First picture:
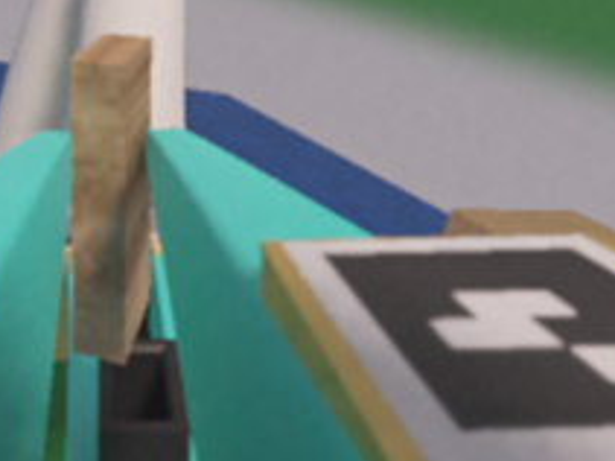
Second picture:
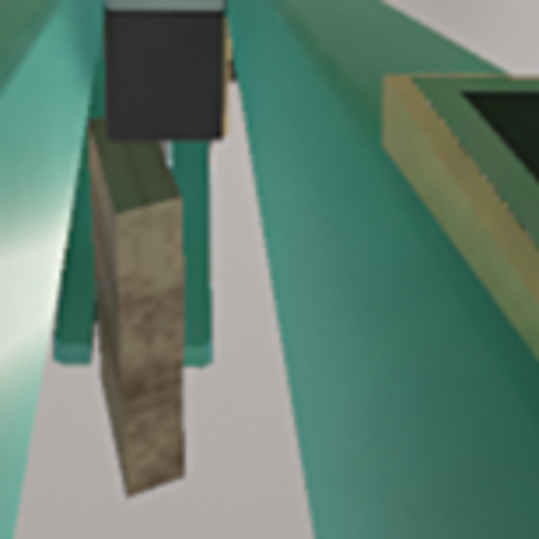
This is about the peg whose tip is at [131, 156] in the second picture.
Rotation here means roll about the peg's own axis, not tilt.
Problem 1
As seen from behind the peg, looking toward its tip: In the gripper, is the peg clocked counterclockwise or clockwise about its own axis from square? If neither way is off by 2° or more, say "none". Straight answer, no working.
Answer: clockwise

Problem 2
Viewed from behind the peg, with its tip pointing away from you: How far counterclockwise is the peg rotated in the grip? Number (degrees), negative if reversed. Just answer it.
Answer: -17

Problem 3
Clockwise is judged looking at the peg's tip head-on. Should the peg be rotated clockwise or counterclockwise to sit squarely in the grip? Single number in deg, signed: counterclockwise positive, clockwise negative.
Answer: -17
